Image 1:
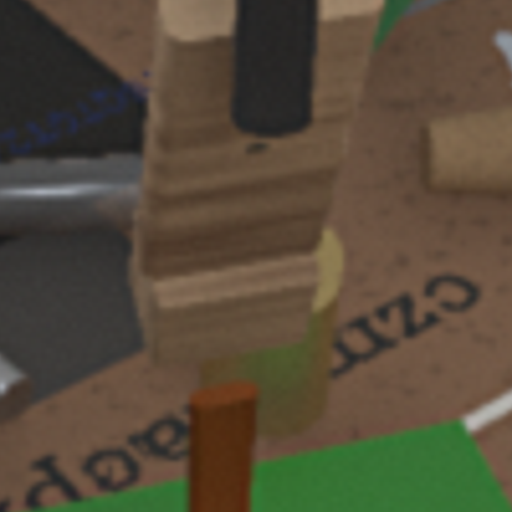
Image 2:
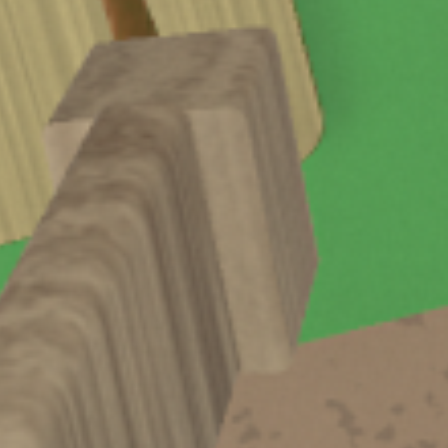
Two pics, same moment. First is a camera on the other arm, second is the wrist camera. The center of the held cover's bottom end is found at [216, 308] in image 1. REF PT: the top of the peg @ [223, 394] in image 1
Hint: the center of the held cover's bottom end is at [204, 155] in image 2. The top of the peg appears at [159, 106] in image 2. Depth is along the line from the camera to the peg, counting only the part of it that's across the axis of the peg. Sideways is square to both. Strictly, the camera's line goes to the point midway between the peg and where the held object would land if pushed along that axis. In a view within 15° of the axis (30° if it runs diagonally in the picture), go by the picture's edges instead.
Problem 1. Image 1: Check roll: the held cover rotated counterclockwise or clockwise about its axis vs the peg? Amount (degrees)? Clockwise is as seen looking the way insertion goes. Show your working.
Across its leading end, its midline runs from [139, 320] to [292, 295]
Matched to the peg, that would run from [140, 325] to [291, 291]
So it's rolled about 4° clockwise
Answer: Clockwise, 4°

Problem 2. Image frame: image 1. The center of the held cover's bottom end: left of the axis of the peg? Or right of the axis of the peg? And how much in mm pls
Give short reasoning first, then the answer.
Leading end at [216, 308], peg at [223, 394]
Gap along the axis ≈ 14.5 mm
Pushed straight on, it lands at [213, 386]
Its miss has a component of 11.1 px left
Scale that way ≈ 7.17 px/mm
Offset = 11.1 / 7.17 = 1.5 mm
Answer: Left, 1.5 mm

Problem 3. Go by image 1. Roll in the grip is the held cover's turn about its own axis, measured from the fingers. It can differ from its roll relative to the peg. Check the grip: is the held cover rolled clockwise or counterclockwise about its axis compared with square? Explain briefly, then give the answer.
Across its leading end, its midline runs from [139, 320] to [292, 295]
Square in the fingers, that would run from [138, 303] to [295, 312]
So it's rolled about 14° counterclockwise
Answer: Counterclockwise

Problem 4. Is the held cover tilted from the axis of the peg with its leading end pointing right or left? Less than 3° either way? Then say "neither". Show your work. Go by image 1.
Leading end at [216, 308]
30 mm back along its center line: [239, 181]
If it were straight, that would be at [224, 123]
The difference has a component of 17.4 px right
At about 8.29 px/mm, that's 17.4 / 8.29 = 2.1 mm
Its rear end leans asin(2.1 / 30) = 4° that way, so its leading end points left
Answer: Left

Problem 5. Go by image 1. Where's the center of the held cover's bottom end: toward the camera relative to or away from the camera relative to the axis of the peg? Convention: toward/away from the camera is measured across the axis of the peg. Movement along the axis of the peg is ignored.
Away

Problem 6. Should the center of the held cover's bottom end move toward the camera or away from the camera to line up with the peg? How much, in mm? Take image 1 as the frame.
Toward, 1.6 mm

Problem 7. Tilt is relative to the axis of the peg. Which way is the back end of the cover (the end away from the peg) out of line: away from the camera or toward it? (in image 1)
Toward it

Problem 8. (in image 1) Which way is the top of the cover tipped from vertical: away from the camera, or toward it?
toward
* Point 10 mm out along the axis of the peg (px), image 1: [226, 341]
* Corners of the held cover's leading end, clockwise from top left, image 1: [128, 273], [279, 248], [306, 343], [151, 369]
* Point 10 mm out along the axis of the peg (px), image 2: [175, 150]
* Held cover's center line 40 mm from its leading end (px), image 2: [96, 421]
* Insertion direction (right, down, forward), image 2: [0.02, -0.29, 0.96]
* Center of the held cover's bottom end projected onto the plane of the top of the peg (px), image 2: [179, 90]
